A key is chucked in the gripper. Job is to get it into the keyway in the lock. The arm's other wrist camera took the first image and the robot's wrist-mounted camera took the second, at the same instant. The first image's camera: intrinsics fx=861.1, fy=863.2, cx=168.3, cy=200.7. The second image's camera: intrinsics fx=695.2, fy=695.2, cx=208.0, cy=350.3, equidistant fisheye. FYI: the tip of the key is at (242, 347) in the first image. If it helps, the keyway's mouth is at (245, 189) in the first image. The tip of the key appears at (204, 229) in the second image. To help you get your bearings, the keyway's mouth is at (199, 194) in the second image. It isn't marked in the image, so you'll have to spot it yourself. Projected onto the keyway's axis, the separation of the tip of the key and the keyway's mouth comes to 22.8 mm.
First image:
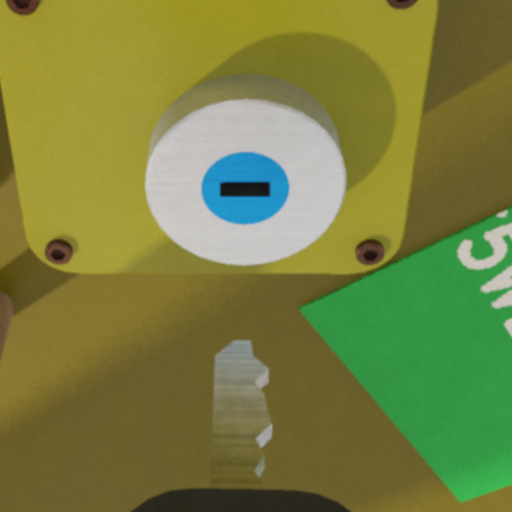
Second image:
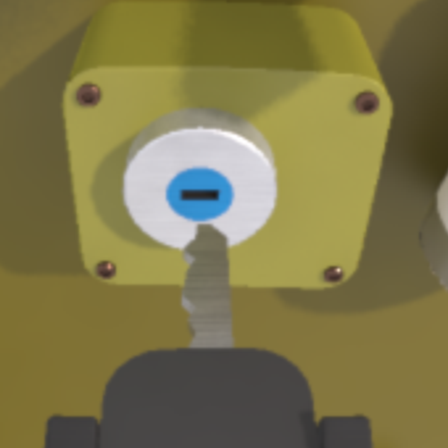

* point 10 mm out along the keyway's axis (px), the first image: (246, 229)
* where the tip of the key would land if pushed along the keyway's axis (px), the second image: (204, 151)
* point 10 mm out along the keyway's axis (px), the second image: (199, 227)
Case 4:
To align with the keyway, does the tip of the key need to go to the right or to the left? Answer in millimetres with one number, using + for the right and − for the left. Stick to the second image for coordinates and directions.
-1
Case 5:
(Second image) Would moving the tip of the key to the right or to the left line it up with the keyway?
left
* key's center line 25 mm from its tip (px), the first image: (242, 498)
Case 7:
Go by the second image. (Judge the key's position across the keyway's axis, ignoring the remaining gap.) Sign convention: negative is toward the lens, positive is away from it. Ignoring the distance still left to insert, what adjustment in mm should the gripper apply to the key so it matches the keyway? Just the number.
10
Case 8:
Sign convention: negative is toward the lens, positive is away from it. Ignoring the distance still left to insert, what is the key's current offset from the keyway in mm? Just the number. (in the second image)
-10
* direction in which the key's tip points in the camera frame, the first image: [0.07, -0.53, 0.85]
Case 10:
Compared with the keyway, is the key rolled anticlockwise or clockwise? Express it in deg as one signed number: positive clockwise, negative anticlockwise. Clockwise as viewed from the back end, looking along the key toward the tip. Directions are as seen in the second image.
-1
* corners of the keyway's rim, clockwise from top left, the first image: (220, 182), (270, 181), (270, 196), (220, 196)
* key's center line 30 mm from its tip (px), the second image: (207, 385)
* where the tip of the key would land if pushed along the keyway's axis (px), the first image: (239, 242)
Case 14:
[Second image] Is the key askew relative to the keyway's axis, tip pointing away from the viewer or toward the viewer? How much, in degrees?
toward, 4°
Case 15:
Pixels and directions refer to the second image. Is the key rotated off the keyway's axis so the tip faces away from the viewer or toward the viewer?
toward
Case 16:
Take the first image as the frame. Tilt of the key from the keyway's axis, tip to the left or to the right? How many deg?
right, 1°
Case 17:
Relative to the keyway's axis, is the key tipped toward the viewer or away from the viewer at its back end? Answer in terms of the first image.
toward
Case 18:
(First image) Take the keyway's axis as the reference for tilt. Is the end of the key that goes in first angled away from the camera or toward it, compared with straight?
away
